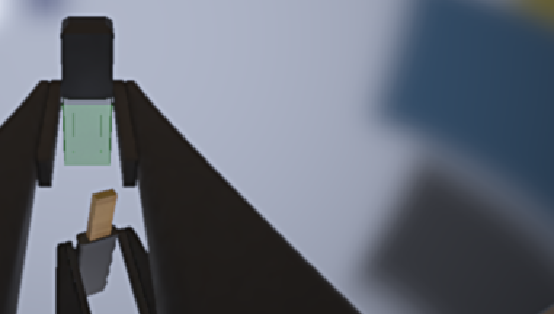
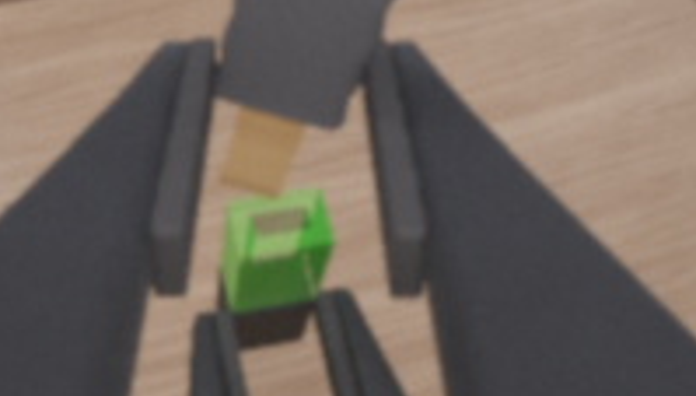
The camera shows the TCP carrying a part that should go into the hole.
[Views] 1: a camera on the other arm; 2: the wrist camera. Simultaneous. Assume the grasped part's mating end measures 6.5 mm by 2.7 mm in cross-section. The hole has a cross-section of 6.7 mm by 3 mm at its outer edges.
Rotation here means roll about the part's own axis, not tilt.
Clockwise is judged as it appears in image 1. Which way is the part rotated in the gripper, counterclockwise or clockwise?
Counterclockwise
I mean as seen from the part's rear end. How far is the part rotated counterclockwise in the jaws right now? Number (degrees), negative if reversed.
-12
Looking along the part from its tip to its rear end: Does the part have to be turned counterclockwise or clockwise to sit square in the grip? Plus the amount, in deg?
Clockwise, 12°
